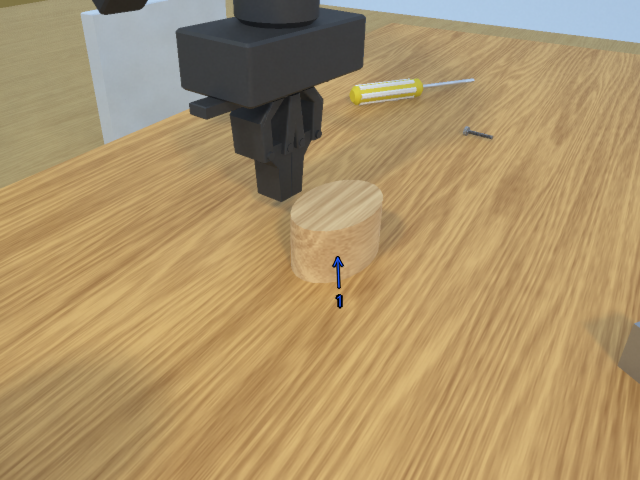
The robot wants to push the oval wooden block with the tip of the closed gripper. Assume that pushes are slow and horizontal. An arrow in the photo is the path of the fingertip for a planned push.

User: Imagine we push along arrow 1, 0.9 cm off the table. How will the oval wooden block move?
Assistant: It slides along with almost no turn.
